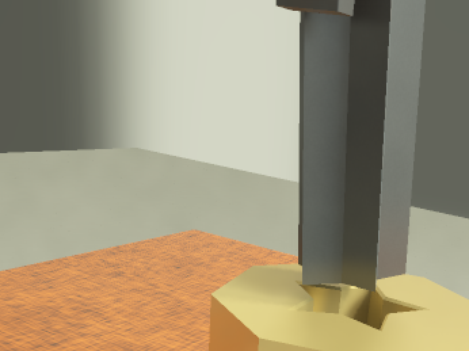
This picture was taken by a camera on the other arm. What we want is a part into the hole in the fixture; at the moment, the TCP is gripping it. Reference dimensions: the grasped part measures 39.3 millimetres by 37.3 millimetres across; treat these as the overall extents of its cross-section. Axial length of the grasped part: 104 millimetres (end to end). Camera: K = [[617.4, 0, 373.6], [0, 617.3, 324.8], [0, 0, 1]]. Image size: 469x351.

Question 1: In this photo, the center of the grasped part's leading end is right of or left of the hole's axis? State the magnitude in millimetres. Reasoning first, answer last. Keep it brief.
Tip at (347, 273), hole at (353, 301)
Gap along the axis ≈ 7.5 mm
Pushed straight in, it lands at (345, 294)
Its miss has a component of 9.0 px left
Scale that way ≈ 2.86 px/mm
Offset = 9.0 / 2.86 = 3.1 mm
Answer: 3.1 mm left
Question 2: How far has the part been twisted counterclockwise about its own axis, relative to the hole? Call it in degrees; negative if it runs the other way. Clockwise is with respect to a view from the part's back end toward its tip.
+7
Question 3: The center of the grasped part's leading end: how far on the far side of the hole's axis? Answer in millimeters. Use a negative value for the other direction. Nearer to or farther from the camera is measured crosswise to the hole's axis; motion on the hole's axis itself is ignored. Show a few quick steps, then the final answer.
Tip at (347, 273), hole at (353, 301)
Gap along the axis ≈ 7.5 mm
Pushed straight in, it lands at (345, 294)
Its miss has a component of 5.8 px away from the camera
Scale that way ≈ 0.92 px/mm
Offset = 5.8 / 0.92 = 6.3 mm
Answer: +6.3
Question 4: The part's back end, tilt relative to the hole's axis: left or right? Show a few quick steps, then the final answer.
Tip at (347, 273)
50 mm back along its center line: (353, 124)
If it were straight, that would be at (366, 125)
The difference has a component of 12.6 px left
At about 3.12 px/mm, that's 12.6 / 3.12 = 4.0 mm
Its back end leans asin(4.0 / 50) = 5° that way, so its tip points right
Answer: left
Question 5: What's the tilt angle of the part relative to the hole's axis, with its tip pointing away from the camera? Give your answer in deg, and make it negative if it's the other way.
0
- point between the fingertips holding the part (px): (352, 23)
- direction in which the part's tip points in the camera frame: [-0.05, 0.93, 0.37]
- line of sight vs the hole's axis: 71°
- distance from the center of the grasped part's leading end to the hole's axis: 7.0 mm
